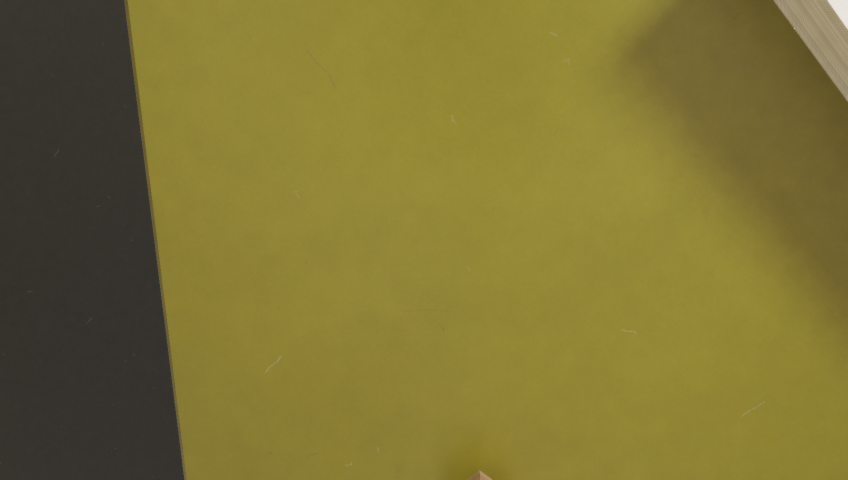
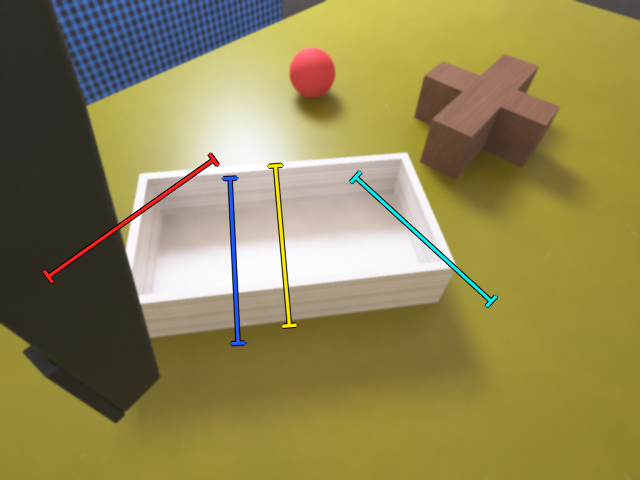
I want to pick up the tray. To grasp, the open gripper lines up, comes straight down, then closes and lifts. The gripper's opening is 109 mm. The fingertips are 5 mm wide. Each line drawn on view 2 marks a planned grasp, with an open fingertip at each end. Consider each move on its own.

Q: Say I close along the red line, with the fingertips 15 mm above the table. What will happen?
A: It slips out as the fingers close.

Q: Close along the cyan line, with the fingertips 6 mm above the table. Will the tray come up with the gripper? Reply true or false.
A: false

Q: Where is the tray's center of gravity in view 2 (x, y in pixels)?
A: (287, 242)
